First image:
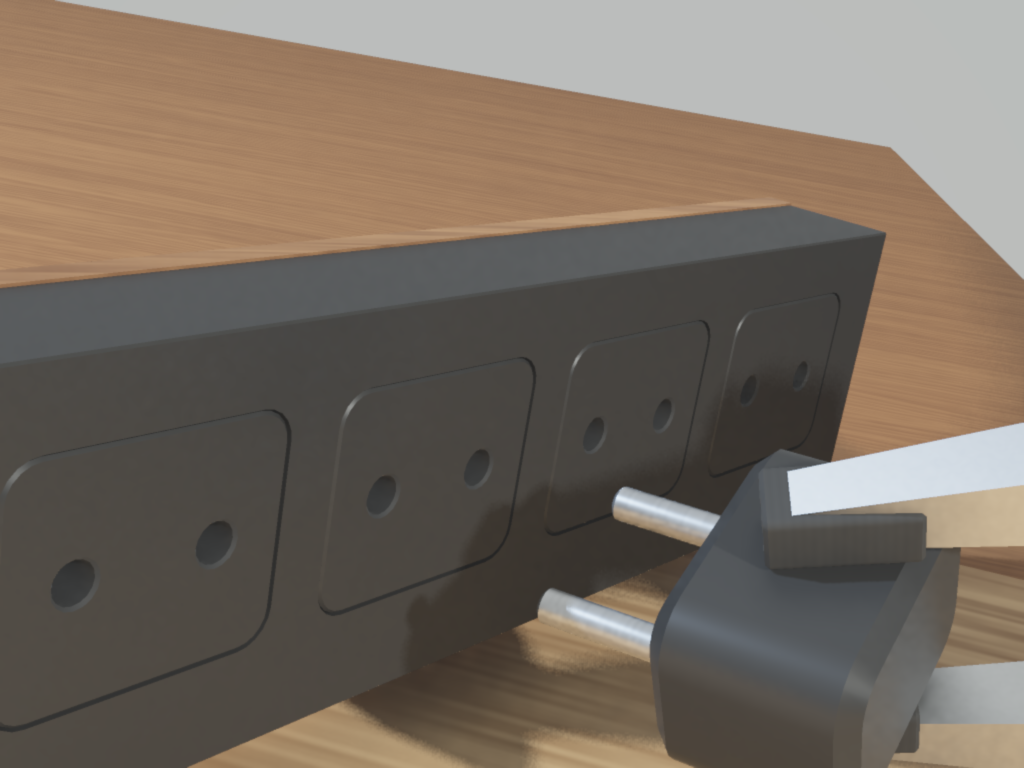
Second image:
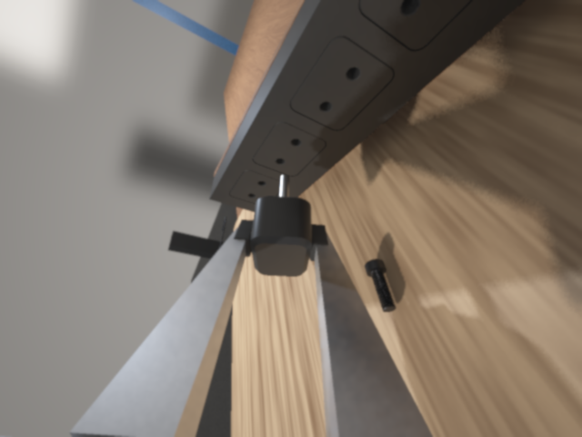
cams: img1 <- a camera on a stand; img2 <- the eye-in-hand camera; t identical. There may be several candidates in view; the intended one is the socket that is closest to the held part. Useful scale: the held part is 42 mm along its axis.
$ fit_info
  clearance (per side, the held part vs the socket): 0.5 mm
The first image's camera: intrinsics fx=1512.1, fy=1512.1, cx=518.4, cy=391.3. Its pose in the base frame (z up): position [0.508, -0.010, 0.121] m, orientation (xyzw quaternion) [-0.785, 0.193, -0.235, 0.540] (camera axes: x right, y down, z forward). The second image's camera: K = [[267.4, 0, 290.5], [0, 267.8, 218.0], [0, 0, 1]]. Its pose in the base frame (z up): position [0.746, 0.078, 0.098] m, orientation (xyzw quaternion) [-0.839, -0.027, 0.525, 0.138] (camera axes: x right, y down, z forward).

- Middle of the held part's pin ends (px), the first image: (582, 551)
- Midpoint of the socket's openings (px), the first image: (433, 481)
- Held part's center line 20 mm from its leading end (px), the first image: (730, 601)
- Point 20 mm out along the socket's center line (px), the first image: (550, 537)
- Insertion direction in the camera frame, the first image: [-0.77, -0.31, 0.56]
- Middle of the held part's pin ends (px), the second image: (284, 189)
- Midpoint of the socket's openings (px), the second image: (287, 152)
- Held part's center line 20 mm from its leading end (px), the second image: (283, 220)
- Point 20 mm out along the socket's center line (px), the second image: (285, 181)
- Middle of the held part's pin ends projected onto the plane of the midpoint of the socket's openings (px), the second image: (287, 152)
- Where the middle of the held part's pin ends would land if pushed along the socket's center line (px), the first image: (433, 481)
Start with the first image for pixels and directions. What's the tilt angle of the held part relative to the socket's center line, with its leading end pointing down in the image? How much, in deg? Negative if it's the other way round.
6.2
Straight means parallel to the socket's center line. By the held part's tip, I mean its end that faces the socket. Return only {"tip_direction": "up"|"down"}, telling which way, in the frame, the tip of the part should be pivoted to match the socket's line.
{"tip_direction": "up"}
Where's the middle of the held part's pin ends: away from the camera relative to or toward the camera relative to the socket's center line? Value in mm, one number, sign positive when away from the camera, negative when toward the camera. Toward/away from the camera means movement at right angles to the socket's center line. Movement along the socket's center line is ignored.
0.0
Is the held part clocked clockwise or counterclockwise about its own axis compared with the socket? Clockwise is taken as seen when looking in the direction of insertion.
Counterclockwise
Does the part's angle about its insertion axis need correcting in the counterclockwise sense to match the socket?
No.
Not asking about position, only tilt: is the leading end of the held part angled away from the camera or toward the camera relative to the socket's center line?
Toward
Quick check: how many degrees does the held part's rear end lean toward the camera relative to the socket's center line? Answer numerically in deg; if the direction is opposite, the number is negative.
-5.7
